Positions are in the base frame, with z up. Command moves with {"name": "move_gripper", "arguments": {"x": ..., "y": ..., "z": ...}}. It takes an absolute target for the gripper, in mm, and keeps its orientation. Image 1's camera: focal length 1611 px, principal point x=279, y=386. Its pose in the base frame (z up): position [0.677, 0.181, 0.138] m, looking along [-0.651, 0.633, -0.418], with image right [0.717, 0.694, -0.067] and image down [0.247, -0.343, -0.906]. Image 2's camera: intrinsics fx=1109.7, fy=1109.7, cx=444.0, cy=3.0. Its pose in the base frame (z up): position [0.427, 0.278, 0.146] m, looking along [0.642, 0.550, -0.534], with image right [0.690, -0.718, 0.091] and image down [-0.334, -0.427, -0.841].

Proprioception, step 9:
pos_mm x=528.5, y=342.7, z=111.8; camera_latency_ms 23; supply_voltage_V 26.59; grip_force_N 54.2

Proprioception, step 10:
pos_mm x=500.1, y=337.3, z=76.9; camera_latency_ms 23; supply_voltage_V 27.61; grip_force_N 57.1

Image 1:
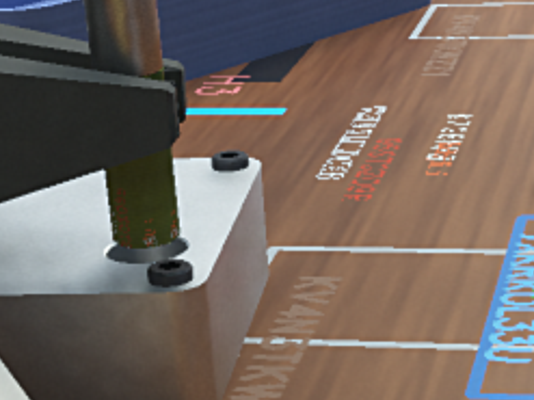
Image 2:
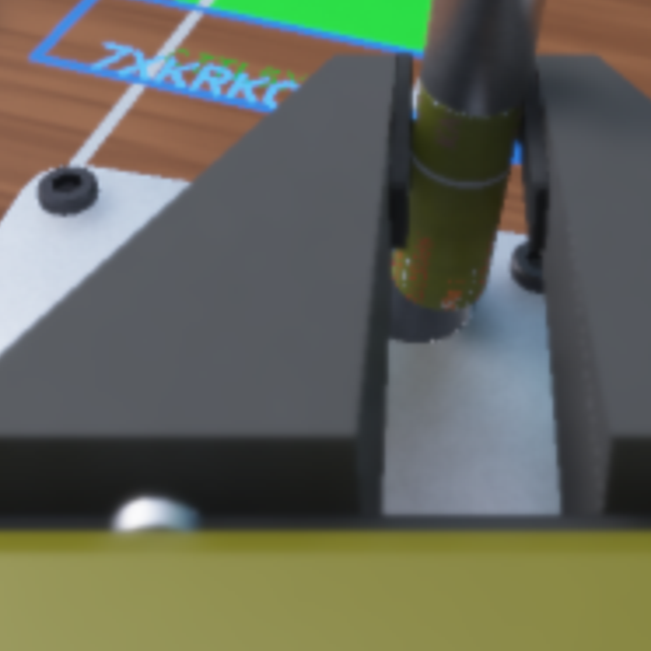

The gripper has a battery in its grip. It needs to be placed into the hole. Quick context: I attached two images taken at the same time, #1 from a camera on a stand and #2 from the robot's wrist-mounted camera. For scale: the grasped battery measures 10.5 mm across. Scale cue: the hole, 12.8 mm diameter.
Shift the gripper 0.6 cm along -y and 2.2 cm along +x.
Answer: {"name": "move_gripper", "arguments": {"x": 522.1, "y": 331.3, "z": 76.9}}
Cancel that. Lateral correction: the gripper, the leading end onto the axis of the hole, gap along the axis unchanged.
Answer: {"name": "move_gripper", "arguments": {"x": 498.0, "y": 338.8, "z": 76.9}}
